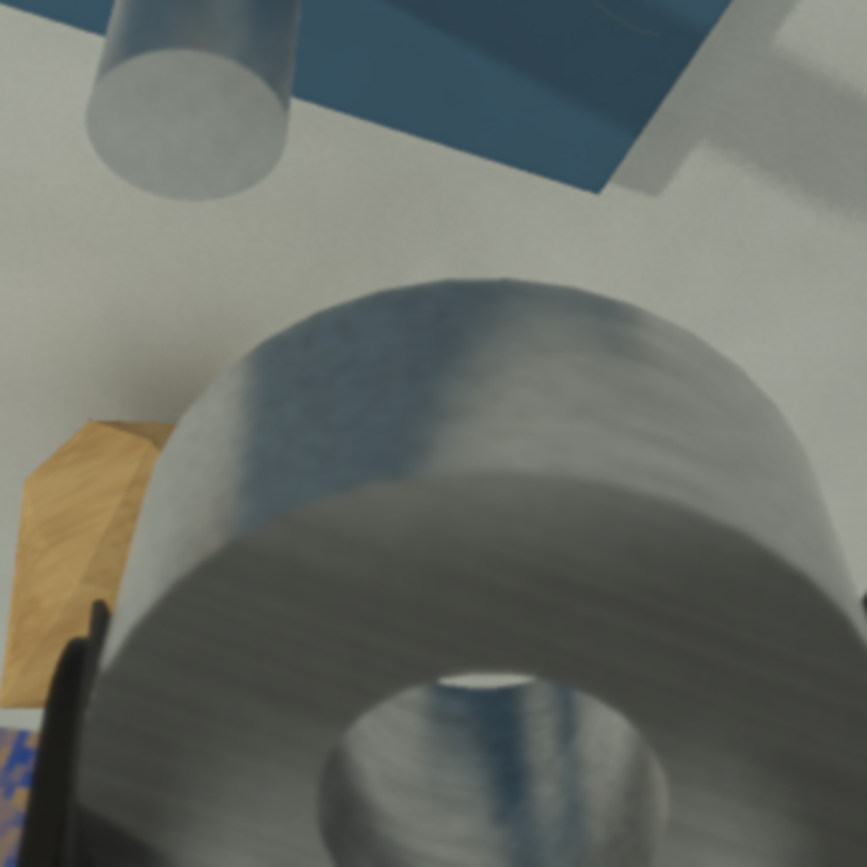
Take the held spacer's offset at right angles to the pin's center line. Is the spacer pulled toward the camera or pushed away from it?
pushed
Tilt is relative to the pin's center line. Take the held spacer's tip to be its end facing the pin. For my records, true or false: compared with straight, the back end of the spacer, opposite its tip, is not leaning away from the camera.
True
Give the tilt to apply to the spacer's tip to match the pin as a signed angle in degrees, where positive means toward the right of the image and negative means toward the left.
-2°
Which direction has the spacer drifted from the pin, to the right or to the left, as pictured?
It has drifted to the right.
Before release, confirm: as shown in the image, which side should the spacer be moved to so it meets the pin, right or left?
Left
